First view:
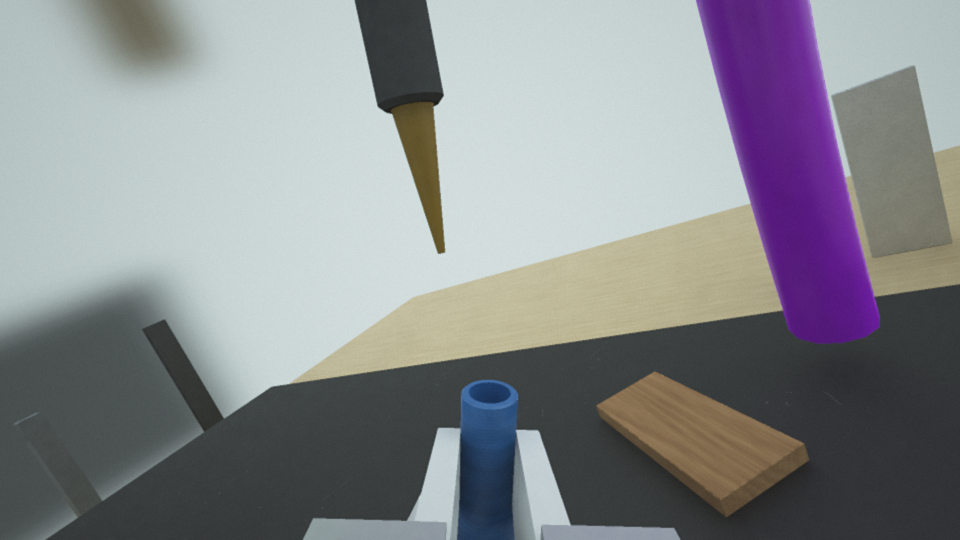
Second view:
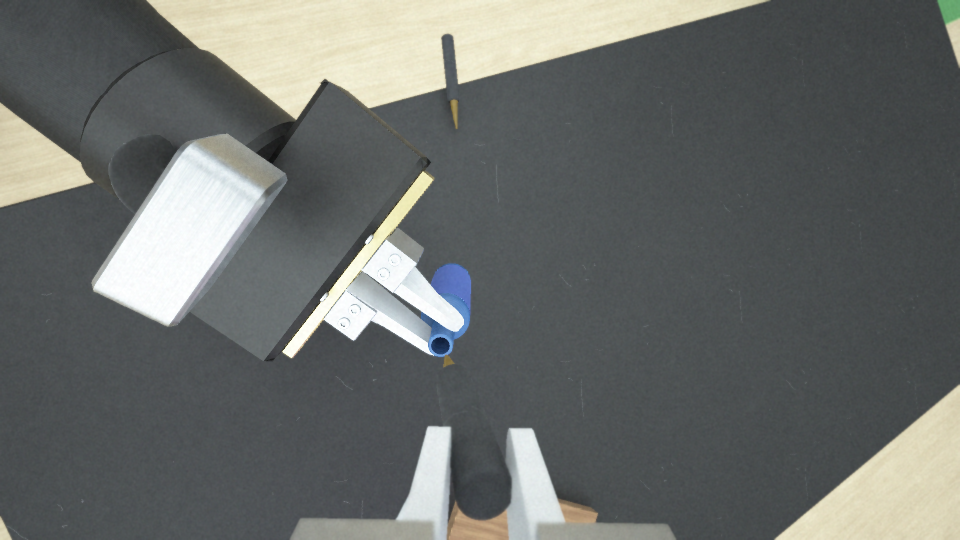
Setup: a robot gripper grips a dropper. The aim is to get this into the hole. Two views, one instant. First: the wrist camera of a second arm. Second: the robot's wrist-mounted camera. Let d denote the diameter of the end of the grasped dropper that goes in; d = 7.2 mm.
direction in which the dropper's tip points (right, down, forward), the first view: [0.18, 0.96, 0.20]
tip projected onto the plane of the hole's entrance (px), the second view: (450, 327)
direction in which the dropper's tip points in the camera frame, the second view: [-0.16, -0.11, 0.98]
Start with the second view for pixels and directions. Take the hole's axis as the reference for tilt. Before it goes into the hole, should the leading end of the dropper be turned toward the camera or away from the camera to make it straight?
toward
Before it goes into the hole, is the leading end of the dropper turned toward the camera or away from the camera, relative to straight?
away
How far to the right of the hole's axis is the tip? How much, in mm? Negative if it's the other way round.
3.1
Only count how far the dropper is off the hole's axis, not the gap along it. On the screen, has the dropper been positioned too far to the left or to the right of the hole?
It has been positioned too far to the right.
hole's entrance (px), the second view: (440, 345)
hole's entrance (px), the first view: (489, 392)
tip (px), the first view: (441, 253)
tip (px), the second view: (446, 356)
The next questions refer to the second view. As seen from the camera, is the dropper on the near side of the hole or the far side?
near
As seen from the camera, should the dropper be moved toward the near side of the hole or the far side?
far
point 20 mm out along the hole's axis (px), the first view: (493, 295)
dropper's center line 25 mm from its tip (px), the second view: (453, 379)
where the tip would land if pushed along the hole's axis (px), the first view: (440, 396)
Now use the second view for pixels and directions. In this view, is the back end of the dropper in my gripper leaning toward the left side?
No
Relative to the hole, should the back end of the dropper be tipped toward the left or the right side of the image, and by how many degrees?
Toward the left side, 7.1 degrees
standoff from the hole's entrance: 28.2 mm
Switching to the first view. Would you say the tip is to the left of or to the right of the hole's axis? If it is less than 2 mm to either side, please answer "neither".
left
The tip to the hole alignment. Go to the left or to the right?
right
